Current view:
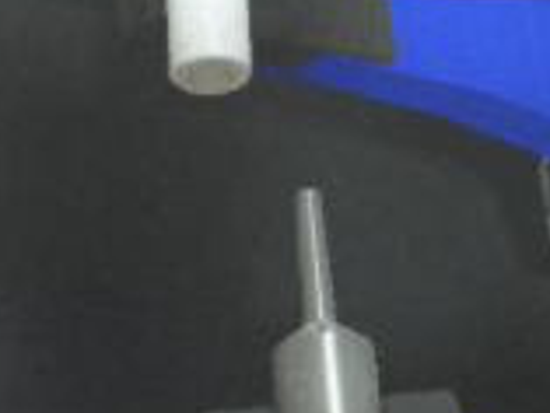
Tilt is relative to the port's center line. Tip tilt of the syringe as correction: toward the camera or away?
As correction, the tip should be tilted 3.0° toward the camera.
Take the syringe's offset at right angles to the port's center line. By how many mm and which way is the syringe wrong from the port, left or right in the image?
11 mm right
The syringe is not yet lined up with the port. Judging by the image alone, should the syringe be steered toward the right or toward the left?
Toward the left
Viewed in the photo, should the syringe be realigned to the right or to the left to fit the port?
Left
